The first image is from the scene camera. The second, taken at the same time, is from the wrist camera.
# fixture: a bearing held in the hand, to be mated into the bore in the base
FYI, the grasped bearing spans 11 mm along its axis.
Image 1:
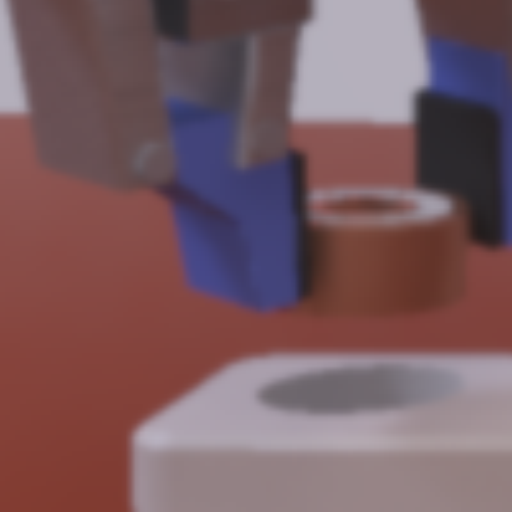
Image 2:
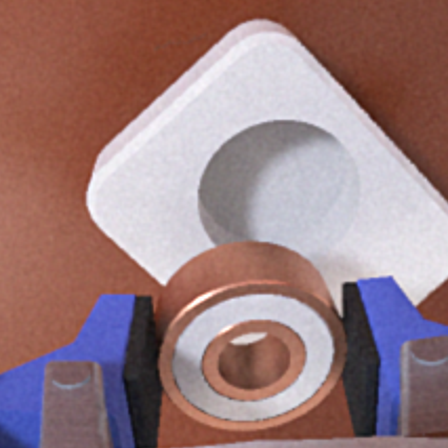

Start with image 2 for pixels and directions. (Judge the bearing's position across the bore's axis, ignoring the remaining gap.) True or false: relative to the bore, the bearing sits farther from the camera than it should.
True
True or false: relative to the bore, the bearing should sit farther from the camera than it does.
False
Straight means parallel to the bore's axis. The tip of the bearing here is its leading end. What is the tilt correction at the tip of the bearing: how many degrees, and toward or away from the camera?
2° away from the camera
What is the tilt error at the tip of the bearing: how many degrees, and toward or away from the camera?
2° toward the camera
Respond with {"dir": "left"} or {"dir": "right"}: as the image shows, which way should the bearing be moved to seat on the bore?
{"dir": "right"}
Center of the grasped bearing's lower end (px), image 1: (360, 294)
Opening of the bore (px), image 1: (361, 388)
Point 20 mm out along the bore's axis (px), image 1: (359, 237)
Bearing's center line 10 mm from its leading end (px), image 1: (363, 216)
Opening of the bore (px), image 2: (280, 198)
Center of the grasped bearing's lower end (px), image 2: (243, 317)
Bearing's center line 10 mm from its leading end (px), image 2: (252, 356)
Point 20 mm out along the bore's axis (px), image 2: (299, 253)
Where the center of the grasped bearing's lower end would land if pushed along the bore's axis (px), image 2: (235, 269)
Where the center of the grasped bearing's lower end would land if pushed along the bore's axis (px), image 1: (362, 415)
